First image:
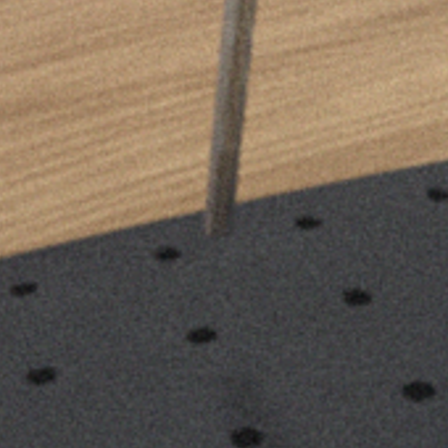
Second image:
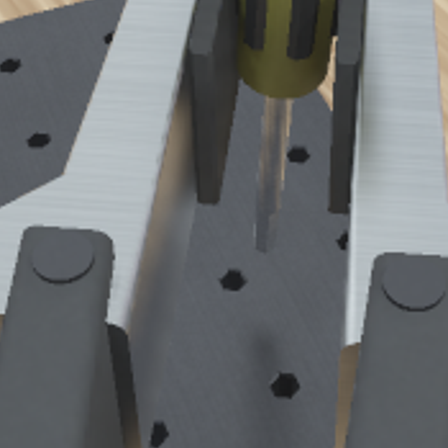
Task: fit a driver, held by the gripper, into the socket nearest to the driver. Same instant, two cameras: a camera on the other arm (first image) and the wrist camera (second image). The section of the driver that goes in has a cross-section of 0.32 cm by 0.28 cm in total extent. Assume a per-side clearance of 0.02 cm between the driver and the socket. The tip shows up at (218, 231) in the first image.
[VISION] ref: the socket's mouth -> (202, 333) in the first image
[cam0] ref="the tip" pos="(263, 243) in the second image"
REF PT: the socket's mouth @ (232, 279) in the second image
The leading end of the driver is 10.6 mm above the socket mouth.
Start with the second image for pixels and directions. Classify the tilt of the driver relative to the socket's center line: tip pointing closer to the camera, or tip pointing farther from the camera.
farther
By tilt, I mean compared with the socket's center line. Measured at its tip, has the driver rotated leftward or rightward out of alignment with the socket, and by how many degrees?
Leftward, 3.0°
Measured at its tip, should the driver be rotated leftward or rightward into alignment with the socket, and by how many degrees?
Rightward, 3.0°
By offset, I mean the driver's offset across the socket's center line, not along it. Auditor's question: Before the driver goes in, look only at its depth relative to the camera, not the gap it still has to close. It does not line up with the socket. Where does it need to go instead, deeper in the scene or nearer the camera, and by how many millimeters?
Deeper in the scene, 2 mm
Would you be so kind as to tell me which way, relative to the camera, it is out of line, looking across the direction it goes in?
Toward the camera
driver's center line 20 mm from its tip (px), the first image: (234, 59)
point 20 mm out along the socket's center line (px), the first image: (180, 176)
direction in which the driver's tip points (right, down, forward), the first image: [-0.16, 0.80, 0.58]
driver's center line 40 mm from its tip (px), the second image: (282, 58)
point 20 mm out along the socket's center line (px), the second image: (229, 182)
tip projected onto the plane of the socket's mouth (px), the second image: (264, 293)
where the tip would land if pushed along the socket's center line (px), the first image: (227, 310)
